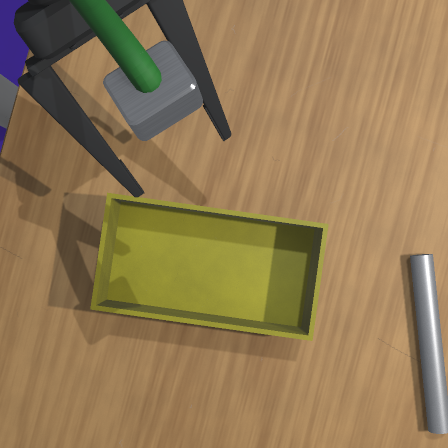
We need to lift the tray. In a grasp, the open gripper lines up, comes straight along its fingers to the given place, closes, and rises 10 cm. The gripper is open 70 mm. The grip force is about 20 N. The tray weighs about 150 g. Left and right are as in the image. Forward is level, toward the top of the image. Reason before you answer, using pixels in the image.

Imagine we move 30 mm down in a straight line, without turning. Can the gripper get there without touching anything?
Path of the gripper's tip: (183, 165) to (185, 170)
Height above the table: 104 mm to 74 mm
Nothing is in the way.
Answer: Yes.
